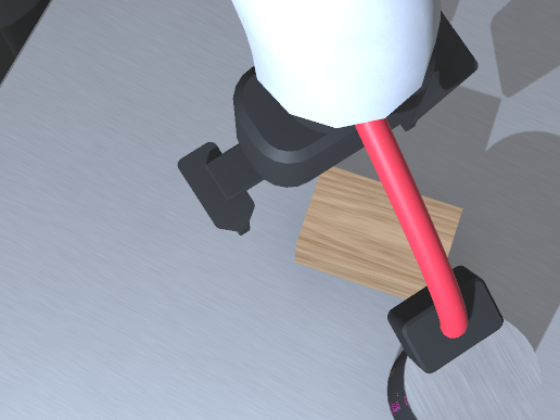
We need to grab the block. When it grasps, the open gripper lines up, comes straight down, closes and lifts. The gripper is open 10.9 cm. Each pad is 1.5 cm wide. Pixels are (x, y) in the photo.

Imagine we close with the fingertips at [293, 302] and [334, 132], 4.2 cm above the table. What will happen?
It's held firmly, and lifts cleanly.
